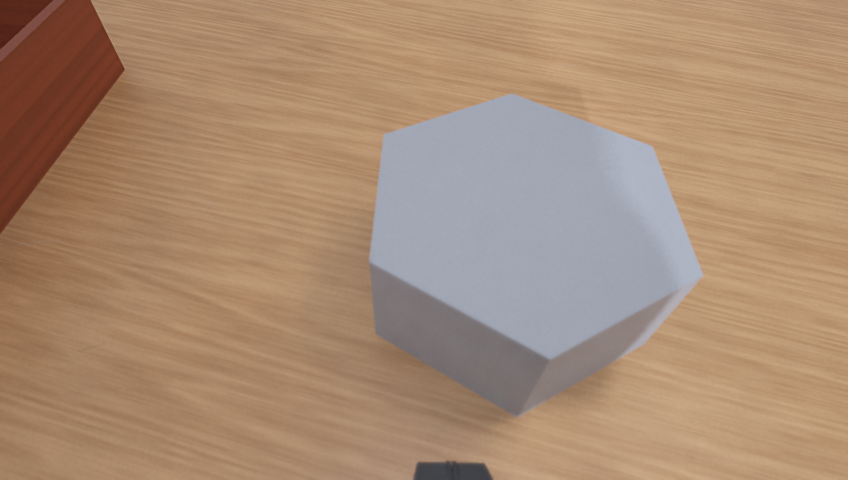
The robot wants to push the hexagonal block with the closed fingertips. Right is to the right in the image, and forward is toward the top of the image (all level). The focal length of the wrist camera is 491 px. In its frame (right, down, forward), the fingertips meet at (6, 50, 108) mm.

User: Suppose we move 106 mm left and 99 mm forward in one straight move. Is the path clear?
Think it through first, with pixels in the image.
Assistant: Path of the gripper's tip: (450, 470) to (127, 151)
Height above the table: 12 mm to 12 mm
Nothing is in the way.
Answer: Yes

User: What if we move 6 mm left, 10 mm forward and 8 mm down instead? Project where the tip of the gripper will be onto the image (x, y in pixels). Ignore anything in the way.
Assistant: (422, 436)

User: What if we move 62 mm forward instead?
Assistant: (443, 245)

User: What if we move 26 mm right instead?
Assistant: (567, 471)

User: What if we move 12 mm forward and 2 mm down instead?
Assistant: (448, 417)
